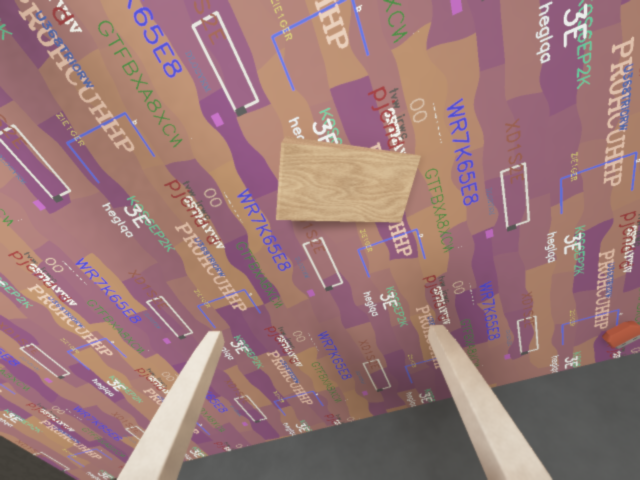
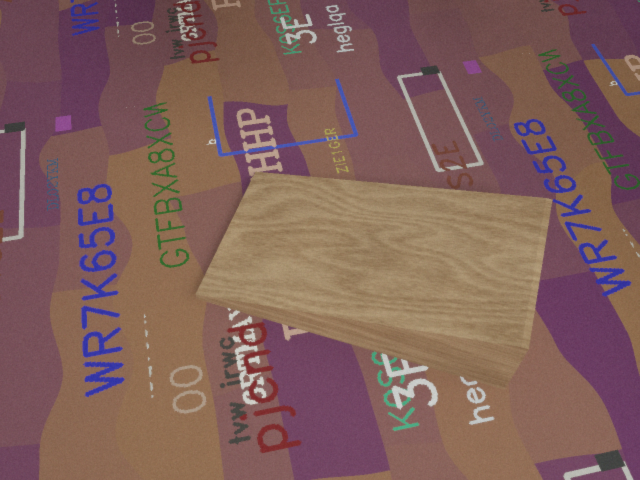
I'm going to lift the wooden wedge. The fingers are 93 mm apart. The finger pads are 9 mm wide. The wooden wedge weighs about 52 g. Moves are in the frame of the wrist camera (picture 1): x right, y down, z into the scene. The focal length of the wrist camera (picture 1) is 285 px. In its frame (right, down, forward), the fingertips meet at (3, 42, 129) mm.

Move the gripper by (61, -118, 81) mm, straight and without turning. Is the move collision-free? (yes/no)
no

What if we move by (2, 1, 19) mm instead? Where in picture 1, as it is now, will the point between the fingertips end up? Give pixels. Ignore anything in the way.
(328, 324)

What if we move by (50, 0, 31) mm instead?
(414, 315)
